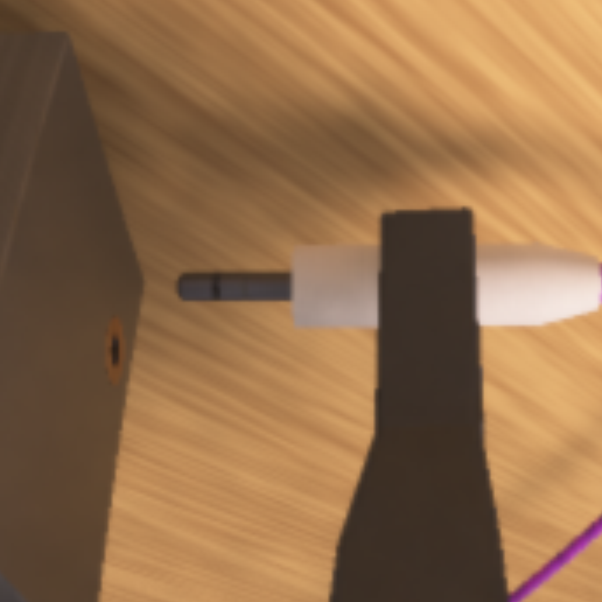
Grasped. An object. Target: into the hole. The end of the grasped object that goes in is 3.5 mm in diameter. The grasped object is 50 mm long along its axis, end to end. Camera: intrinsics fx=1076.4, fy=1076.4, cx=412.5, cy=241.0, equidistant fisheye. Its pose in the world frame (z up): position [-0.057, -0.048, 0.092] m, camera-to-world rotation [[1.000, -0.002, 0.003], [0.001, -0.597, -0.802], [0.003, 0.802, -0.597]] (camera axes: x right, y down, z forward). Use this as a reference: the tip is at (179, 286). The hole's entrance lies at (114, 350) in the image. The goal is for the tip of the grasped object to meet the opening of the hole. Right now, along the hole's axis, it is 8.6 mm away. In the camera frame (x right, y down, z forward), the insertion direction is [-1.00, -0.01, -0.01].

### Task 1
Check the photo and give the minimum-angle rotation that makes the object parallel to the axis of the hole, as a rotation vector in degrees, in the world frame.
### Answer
[0, -1, 0]

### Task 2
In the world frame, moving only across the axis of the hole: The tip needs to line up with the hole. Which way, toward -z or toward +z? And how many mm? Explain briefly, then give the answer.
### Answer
Move toward the bottom of the picture ≈ 7.8 mm, along [-0.01, -0.54, 0.84]
Move away from the viewer ≈ 2.8 mm, along [-0.01, -0.84, -0.54]
z: 7.8 × 0.84 + 2.8 × -0.54 = 5.0 mm
Final answer: +z, 5.0 mm

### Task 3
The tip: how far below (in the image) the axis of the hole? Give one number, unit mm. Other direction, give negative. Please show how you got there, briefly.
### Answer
Tip at (179, 286), hole at (114, 350)
Gap along the axis ≈ 8.6 mm
Pushed straight in, it lands at (109, 285)
Its miss has a component of 64.6 px toward the top of the picture
Scale that way ≈ 8.23 px/mm
Offset = 64.6 / 8.23 = 7.8 mm
Final answer: -7.8

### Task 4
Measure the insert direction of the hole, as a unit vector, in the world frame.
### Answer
[-1.00, 0.01, 0.00]

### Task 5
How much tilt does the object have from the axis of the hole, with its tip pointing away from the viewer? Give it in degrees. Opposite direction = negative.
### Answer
0

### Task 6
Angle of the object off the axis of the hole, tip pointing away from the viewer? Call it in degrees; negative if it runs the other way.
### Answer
0

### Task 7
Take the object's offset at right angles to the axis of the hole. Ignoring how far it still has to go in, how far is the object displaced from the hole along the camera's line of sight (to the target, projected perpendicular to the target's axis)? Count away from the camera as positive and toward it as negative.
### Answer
-2.8 mm

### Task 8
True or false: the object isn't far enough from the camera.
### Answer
True

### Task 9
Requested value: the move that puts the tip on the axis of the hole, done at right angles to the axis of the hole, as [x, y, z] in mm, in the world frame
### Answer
[-0.1, -6.6, 5.1]

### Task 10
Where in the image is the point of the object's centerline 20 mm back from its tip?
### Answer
(346, 285)

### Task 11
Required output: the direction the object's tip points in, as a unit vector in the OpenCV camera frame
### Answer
[-1.00, 0.01, -0.02]

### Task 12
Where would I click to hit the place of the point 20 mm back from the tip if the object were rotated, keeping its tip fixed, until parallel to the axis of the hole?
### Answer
(346, 288)
